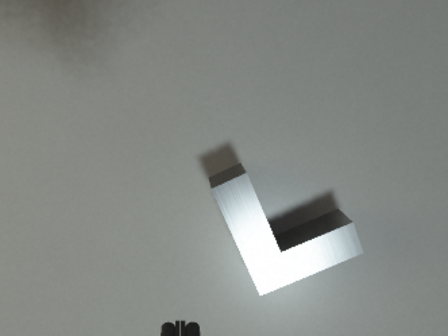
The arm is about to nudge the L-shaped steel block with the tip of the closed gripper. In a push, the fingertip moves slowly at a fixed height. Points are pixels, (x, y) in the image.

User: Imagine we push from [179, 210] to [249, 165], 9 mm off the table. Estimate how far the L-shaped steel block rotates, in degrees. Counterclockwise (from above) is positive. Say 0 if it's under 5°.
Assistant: -30
